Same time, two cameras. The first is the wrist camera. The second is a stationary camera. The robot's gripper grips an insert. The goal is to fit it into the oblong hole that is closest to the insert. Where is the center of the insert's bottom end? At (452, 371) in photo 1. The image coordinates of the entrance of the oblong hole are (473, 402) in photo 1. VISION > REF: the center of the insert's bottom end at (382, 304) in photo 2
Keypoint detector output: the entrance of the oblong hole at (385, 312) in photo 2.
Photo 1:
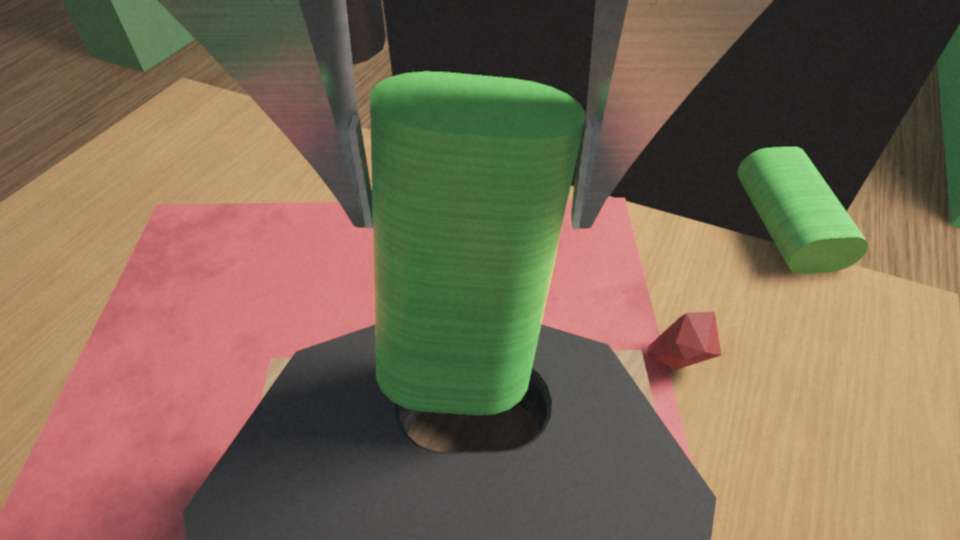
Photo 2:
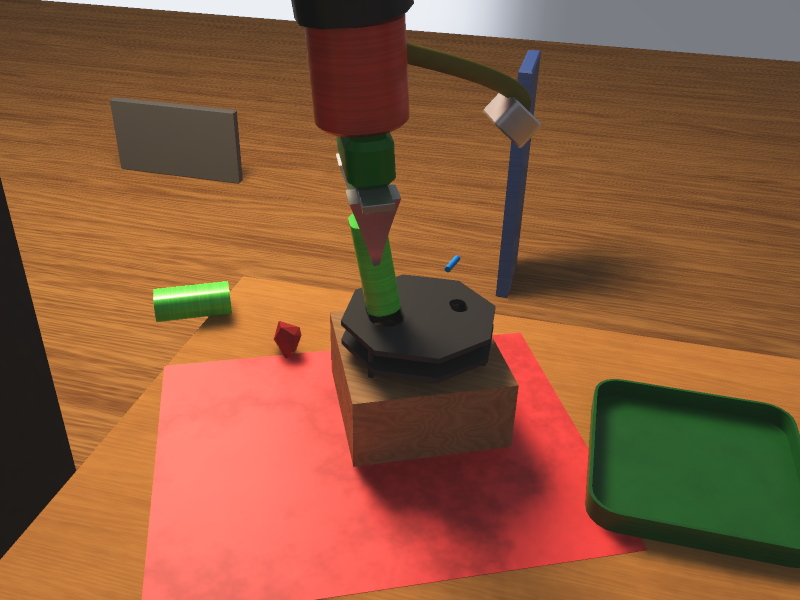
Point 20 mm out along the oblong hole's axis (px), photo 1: (472, 361)
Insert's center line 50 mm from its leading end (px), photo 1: (468, 212)
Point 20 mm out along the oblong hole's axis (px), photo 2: (385, 291)
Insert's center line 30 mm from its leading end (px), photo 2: (376, 270)
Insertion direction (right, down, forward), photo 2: [-0.02, 0.85, 0.52]
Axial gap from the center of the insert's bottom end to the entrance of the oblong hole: 11 mm
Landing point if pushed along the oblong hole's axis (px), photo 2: (382, 315)
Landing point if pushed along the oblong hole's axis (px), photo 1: (454, 393)

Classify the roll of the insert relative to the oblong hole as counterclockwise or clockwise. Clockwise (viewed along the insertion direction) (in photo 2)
Clockwise

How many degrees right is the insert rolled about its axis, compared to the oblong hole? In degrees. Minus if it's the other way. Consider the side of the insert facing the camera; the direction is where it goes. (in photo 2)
-2.2

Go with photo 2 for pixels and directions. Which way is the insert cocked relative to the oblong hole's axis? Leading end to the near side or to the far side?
Near side

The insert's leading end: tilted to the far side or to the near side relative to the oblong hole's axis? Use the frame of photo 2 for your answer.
Near side

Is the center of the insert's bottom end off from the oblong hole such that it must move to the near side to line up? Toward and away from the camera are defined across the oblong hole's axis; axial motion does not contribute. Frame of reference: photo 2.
No

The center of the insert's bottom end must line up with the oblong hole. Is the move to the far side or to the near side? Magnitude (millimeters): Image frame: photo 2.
Far side, 6 mm

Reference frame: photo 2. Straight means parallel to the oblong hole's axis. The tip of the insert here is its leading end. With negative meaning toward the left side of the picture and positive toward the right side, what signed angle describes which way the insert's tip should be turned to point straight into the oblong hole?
-10.3°

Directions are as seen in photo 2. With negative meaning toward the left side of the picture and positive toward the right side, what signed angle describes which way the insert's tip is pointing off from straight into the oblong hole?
+10.3°

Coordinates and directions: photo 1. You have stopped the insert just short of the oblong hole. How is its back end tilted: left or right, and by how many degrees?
Right, 6.3°
